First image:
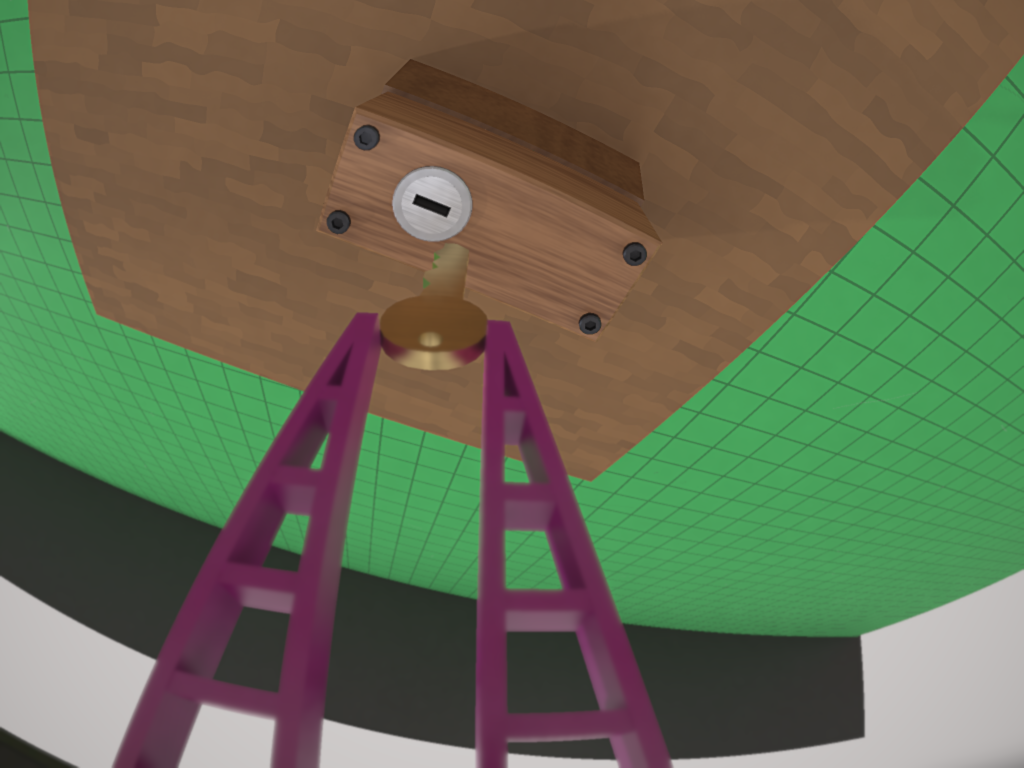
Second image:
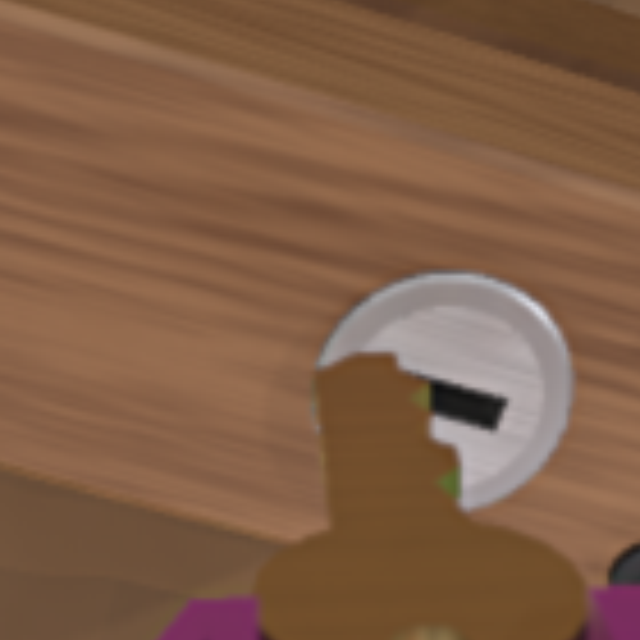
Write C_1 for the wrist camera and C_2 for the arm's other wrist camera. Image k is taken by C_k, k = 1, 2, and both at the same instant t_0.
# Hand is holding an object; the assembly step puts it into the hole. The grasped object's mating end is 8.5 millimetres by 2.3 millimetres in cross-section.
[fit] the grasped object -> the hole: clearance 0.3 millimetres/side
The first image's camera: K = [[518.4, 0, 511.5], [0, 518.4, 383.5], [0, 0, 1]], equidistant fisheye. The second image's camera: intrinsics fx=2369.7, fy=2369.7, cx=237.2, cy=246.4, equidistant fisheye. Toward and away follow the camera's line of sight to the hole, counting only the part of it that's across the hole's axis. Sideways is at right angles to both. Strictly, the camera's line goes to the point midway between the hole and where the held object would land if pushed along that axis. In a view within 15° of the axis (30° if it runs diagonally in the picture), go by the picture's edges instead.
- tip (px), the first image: x=450, y=248
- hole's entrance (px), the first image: x=431, y=205
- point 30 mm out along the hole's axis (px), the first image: x=407, y=257
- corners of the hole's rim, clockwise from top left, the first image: x=416, y=193, x=451, y=207, x=446, y=217, x=411, y=203
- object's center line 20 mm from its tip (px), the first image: x=442, y=289
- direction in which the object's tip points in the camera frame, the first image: [-0.02, -0.62, 0.79]
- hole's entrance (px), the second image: x=444, y=399
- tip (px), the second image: x=375, y=367
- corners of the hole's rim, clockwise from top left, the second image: x=392, y=365, x=509, y=398, x=495, y=432, x=379, y=400
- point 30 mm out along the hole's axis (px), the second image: x=509, y=597
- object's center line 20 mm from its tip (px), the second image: x=398, y=499
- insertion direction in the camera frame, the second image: [-0.05, -0.34, 0.94]
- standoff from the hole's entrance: 9 mm
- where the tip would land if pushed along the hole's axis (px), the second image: x=361, y=316
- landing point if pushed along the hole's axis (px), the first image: x=455, y=233
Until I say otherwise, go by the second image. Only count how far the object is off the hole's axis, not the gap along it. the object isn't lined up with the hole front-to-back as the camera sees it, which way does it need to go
back, away from the camera
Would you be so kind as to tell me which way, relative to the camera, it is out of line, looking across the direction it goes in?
Toward the camera
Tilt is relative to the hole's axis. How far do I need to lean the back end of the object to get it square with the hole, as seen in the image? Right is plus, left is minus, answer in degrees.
2°
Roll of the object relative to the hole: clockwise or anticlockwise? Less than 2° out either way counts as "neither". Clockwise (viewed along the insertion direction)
anticlockwise
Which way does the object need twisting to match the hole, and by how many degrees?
Clockwise, 19°
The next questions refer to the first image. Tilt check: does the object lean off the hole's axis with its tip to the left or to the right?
left
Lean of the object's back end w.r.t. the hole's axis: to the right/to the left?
right
